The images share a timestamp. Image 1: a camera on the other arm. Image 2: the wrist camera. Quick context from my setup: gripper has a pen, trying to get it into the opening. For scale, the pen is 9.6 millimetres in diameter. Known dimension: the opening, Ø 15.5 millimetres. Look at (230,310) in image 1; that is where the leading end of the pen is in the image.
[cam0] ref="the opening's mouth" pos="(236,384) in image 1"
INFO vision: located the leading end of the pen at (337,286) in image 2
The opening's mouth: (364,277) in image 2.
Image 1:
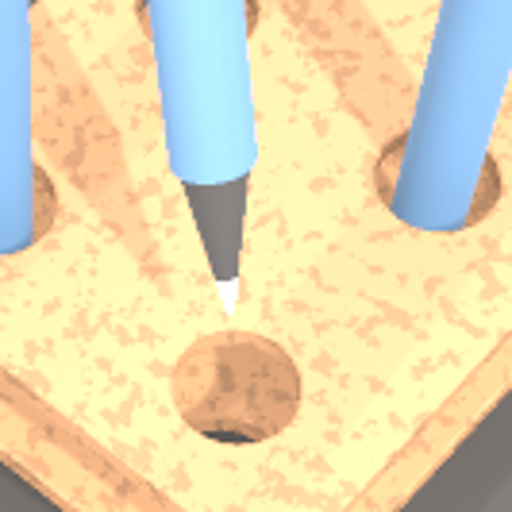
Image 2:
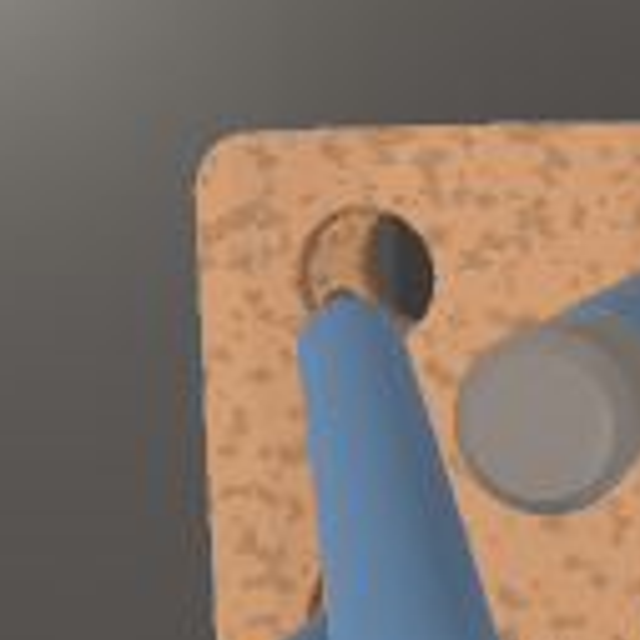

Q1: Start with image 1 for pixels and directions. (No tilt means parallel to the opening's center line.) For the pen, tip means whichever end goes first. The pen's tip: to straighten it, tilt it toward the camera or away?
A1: Away, by 22°.
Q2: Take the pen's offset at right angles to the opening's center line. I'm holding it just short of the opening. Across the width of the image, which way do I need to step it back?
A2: To the right.
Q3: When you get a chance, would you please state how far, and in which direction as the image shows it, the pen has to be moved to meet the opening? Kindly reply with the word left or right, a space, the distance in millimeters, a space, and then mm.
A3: right 1.9 mm
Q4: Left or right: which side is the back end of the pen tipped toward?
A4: Left
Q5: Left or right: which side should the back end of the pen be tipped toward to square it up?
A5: Right
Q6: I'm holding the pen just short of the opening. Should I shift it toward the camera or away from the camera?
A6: I should shift it toward the camera.
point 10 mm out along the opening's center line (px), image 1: (242,342)
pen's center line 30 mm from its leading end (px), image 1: (204,79)
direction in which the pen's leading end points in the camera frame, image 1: [0.16, 0.71, 0.69]
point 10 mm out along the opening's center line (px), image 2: (335,285)
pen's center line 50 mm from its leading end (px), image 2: (377,473)
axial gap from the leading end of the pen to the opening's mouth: 15.3 mm
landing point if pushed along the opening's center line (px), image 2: (382,274)
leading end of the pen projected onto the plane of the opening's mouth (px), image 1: (221,376)
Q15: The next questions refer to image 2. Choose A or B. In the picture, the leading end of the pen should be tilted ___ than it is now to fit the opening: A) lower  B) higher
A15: A
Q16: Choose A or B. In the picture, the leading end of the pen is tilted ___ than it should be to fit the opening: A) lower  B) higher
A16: B
